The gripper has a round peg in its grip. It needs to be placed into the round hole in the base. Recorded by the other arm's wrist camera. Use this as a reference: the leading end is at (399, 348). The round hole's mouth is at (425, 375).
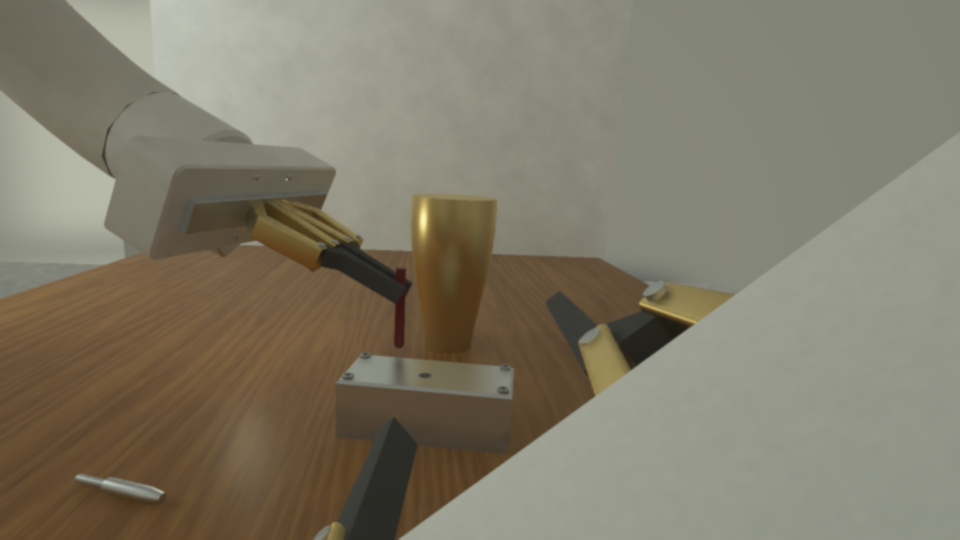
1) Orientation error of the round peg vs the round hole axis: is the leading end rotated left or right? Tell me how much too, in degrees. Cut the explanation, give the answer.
0°

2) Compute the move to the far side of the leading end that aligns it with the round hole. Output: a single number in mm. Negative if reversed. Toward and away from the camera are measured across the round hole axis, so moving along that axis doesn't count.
-37

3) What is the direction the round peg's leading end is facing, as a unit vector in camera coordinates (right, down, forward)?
[-0.06, 0.98, 0.20]

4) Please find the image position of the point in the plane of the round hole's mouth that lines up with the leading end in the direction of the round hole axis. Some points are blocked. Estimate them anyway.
(398, 353)
